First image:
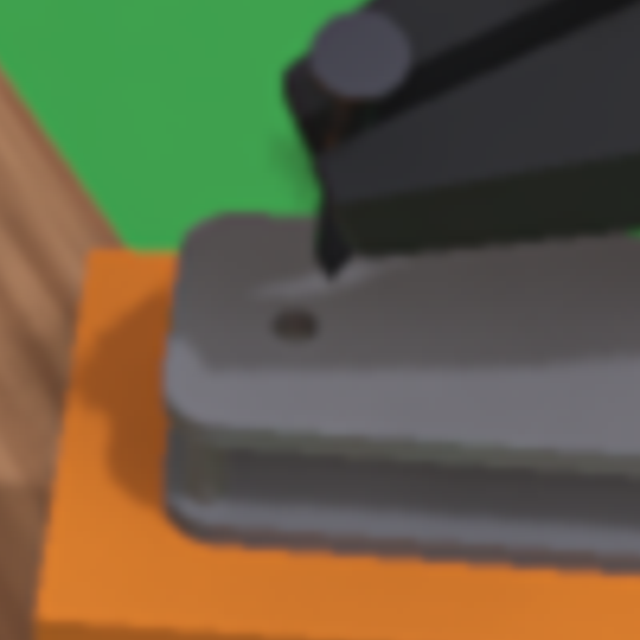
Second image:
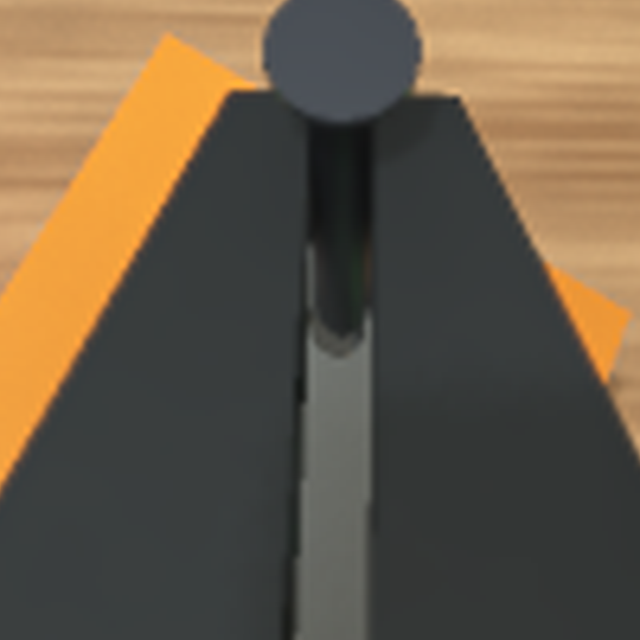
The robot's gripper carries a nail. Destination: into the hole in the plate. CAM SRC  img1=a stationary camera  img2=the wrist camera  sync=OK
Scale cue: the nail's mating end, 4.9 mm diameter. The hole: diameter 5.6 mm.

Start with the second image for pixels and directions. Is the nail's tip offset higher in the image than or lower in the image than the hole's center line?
lower
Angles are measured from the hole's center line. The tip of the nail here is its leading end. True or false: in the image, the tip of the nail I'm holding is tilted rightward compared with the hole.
True
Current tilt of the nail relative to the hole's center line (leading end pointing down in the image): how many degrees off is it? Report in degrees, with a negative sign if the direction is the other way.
5
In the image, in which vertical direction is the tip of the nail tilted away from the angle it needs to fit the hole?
Down
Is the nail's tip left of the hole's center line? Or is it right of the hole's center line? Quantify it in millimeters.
left, 2.1 mm
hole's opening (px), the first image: (295, 326)
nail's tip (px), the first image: (329, 278)
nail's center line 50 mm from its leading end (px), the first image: (358, 64)
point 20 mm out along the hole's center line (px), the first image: (299, 206)
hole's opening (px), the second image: (336, 327)
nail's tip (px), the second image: (342, 335)
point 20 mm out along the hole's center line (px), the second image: (401, 263)
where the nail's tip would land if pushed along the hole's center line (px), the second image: (316, 361)
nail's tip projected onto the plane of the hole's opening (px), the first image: (327, 330)
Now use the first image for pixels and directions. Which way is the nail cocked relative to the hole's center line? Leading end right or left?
left
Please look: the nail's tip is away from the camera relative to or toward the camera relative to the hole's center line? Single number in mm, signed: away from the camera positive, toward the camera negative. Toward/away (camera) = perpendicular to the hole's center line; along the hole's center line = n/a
-0.5
